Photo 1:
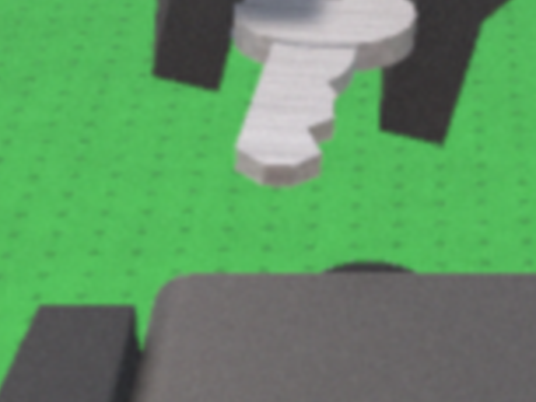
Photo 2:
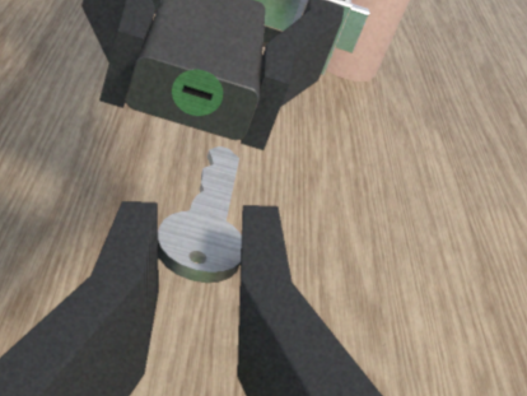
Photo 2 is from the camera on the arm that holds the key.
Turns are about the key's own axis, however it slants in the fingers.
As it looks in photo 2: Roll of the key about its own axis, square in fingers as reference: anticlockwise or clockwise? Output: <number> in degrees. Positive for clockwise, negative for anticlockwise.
13

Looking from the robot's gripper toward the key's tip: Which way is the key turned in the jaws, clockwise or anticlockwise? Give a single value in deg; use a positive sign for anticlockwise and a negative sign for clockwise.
-13
